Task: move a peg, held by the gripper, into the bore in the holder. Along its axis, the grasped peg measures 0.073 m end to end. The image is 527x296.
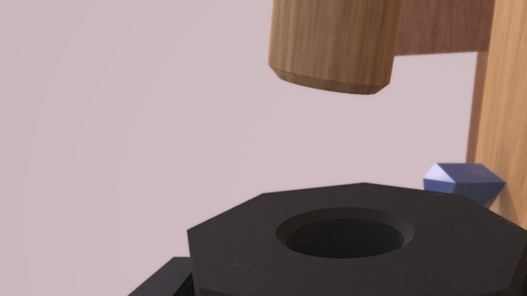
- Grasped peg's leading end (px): [328, 84]
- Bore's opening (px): [345, 229]
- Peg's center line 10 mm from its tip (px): [335, 24]
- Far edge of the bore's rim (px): [344, 210]
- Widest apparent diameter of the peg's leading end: 99 px
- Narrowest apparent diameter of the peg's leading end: 12 px
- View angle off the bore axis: 68 degrees
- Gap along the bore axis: 29.4 mm
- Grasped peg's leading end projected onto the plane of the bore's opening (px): [331, 239]
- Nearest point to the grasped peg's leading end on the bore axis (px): [343, 81]
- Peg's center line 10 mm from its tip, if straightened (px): [326, 23]
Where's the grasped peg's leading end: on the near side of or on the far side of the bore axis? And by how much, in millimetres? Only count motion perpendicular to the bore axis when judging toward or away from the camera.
Near side, 4.9 mm
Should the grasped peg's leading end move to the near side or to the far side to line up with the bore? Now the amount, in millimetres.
Far side, 4.9 mm
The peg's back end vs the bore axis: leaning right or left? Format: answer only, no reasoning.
Right
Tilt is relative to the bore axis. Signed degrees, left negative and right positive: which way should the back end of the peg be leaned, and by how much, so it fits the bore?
-9°
